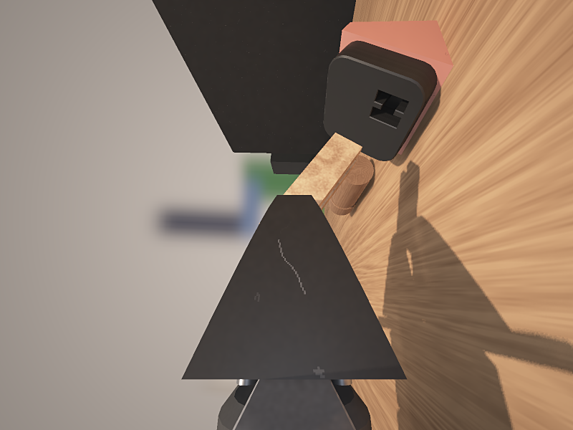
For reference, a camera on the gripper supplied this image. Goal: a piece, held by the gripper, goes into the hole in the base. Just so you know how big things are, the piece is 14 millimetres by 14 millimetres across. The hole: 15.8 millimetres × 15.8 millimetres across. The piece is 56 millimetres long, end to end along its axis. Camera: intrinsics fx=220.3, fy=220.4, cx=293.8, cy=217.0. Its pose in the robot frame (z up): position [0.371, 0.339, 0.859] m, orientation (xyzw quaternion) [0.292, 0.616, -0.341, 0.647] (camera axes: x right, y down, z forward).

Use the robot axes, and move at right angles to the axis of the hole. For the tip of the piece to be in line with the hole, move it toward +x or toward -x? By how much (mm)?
1 mm +x

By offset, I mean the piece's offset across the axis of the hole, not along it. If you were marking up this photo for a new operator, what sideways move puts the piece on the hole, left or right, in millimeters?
Right, 5 mm

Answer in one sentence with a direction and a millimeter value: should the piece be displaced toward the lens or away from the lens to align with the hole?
It should be displaced 1 mm toward the lens.

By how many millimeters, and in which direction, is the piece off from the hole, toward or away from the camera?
1 mm away from the camera

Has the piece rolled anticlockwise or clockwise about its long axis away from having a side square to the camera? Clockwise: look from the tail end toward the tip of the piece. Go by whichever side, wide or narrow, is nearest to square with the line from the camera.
Anticlockwise

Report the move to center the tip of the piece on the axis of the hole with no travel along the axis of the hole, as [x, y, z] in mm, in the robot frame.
[1.2, 2.2, -4.0]

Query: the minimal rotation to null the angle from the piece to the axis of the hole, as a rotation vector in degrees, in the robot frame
[0, 0, 0]

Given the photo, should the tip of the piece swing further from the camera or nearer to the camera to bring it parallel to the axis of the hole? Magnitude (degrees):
0.3° nearer

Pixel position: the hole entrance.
(387, 110)

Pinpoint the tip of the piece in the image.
(346, 149)

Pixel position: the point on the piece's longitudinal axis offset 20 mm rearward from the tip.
(323, 178)

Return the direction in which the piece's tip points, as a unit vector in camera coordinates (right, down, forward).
[0.58, -0.75, 0.32]

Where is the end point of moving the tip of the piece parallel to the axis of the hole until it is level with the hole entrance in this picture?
(379, 106)
